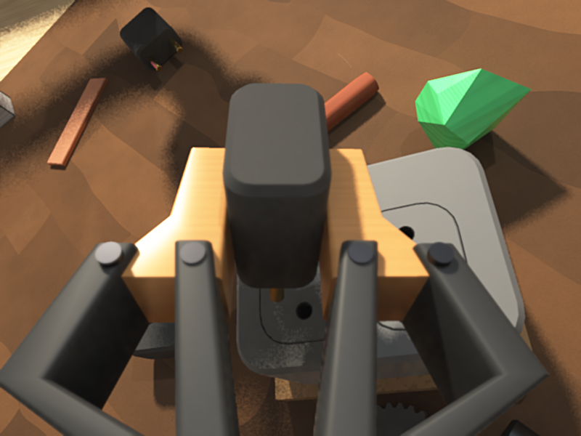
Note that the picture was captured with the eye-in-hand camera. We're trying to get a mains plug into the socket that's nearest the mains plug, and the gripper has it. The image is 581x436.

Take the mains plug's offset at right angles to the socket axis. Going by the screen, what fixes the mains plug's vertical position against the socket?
Bring it lower

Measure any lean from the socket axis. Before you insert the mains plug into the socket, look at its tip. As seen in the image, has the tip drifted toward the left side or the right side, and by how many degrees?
The left side, 23 degrees

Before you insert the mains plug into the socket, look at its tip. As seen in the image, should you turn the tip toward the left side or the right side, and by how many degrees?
The right side, 23 degrees

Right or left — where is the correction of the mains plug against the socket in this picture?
Right

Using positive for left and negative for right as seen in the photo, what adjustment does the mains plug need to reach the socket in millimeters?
-3.6 mm

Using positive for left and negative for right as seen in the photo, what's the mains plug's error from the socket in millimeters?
+3.6 mm

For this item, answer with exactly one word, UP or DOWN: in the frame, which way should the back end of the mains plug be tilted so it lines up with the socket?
DOWN

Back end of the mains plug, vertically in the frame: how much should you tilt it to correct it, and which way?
11°, down

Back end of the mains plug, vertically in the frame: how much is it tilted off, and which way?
11°, up
